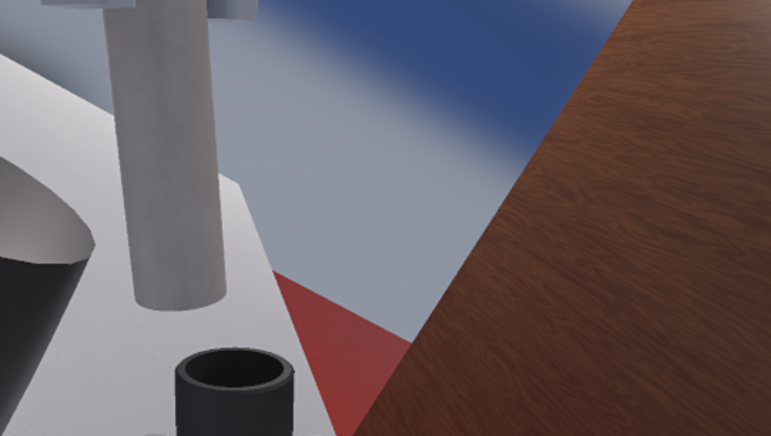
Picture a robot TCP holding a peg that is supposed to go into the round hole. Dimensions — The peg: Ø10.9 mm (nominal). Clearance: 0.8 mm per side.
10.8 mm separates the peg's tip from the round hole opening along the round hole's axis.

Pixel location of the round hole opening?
(234, 367)
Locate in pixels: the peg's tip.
(181, 294)
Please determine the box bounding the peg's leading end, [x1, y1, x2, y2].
[134, 278, 226, 311]
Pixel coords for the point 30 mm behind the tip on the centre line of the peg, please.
(156, 27)
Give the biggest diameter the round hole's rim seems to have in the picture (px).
99 px
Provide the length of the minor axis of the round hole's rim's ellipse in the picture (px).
38 px
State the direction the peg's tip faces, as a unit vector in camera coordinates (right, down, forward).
[0.05, 0.93, 0.37]
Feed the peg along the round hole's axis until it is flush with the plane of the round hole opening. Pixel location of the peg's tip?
(182, 378)
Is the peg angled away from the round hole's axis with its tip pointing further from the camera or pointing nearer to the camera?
further
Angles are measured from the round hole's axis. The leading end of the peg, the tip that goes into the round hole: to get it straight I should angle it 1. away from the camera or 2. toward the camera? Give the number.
2
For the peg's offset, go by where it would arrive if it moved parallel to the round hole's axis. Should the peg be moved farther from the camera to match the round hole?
Yes
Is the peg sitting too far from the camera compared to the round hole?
No
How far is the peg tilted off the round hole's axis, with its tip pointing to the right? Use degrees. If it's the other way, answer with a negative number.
+4
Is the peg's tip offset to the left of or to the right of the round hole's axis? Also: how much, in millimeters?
left, 6.4 mm
